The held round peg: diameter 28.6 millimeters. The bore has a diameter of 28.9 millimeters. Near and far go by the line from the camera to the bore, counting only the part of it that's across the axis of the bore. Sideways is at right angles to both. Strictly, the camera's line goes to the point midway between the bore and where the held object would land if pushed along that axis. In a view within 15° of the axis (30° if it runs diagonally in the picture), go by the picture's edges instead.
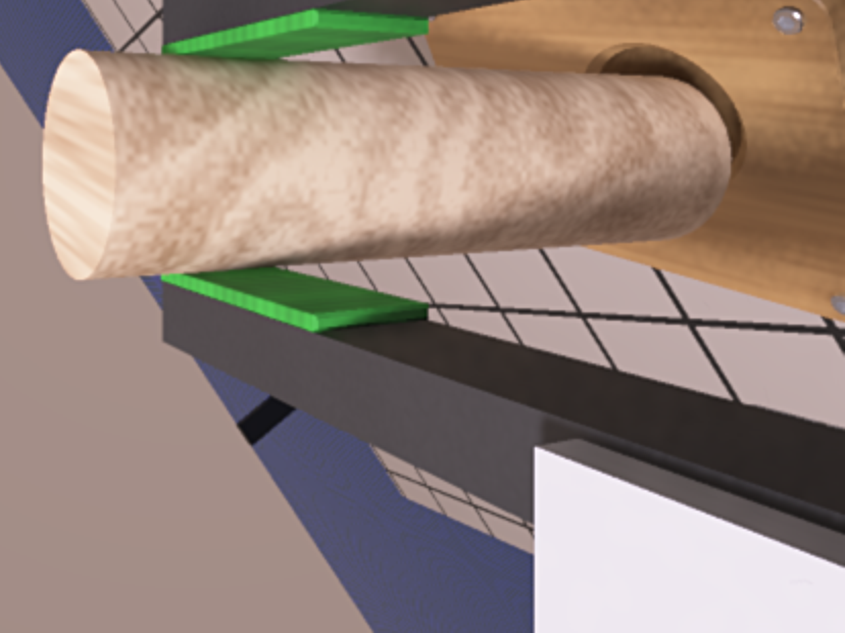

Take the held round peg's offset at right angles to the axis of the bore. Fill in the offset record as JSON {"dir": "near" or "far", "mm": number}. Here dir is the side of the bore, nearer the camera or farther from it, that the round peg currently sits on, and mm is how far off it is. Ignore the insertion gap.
{"dir": "near", "mm": 7.4}

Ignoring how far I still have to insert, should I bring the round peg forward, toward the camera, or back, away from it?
I should bring it back.

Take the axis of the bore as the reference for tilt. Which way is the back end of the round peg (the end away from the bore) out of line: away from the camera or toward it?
Toward it

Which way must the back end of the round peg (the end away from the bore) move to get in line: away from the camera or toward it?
Away from the camera

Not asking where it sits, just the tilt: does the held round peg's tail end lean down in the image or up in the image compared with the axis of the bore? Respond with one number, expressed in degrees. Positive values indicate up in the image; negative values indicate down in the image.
25

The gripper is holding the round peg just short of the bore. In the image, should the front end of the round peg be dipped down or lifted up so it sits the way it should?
up
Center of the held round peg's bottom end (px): (652, 158)
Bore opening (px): (658, 118)
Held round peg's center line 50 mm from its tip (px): (426, 160)
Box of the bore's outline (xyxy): [591, 52, 735, 182]
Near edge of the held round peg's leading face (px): (720, 118)
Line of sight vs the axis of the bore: 48°
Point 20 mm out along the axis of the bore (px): (591, 175)
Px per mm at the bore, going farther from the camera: 3.8
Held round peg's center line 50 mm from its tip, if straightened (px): (457, 328)
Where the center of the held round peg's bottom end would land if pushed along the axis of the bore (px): (699, 117)
